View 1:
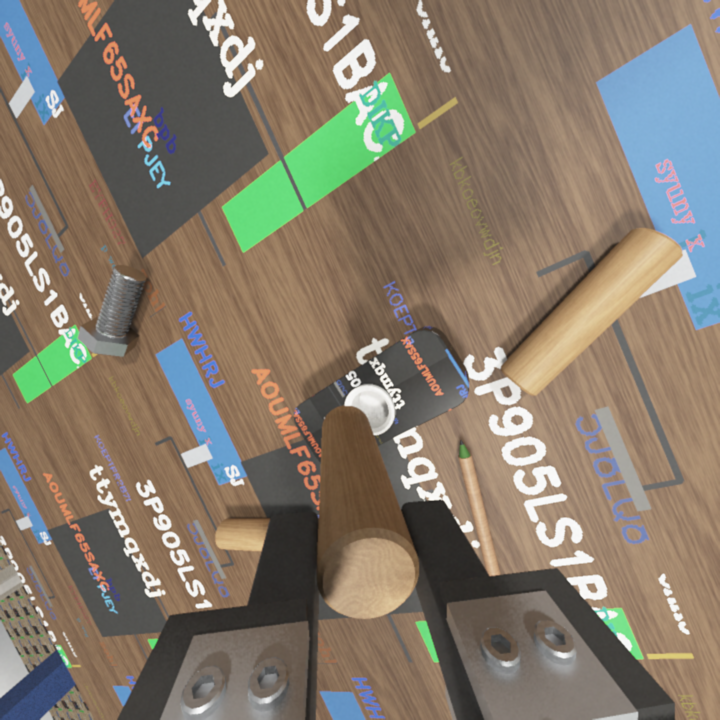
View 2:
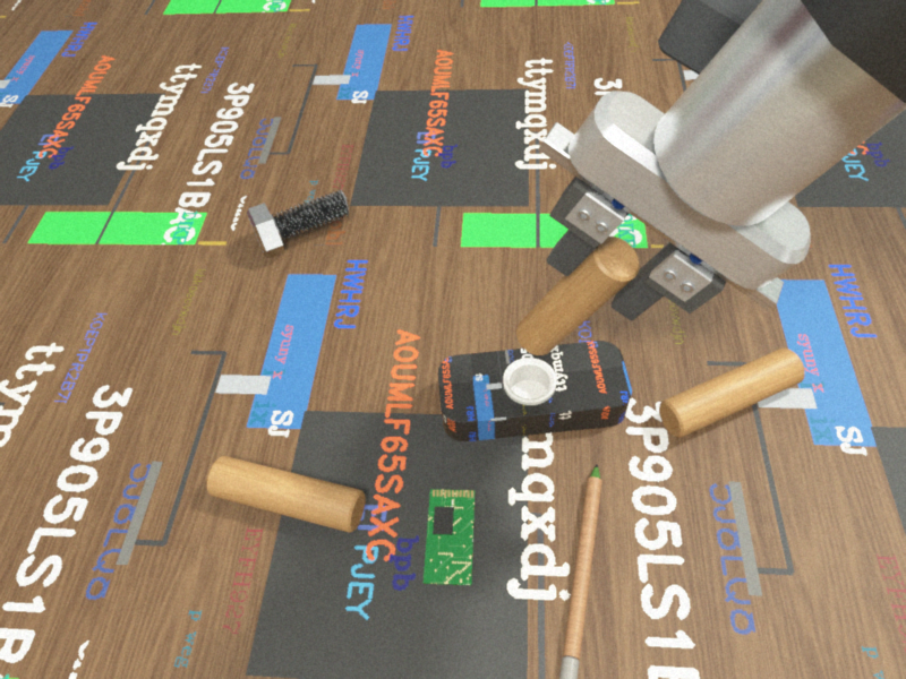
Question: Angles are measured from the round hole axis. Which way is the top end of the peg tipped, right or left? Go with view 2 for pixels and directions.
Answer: It's tipped right.

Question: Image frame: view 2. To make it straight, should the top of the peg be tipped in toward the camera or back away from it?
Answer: It should be tipped 9 degrees back away from the camera.

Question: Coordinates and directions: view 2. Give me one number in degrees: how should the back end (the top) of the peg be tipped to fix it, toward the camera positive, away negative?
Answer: -9°

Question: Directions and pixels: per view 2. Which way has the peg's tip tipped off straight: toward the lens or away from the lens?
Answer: Away from the lens, by 9°.

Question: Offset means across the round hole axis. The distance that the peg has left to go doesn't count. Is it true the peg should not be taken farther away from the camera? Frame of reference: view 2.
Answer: Yes

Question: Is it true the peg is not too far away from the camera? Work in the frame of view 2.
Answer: No

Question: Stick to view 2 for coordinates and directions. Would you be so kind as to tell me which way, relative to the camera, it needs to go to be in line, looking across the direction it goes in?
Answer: Toward the camera

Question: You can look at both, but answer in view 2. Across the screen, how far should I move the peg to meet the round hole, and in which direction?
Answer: 1.4 mm to the left

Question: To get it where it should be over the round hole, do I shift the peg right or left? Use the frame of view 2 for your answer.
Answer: left

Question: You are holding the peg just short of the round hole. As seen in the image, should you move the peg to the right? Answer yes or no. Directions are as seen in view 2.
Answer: No
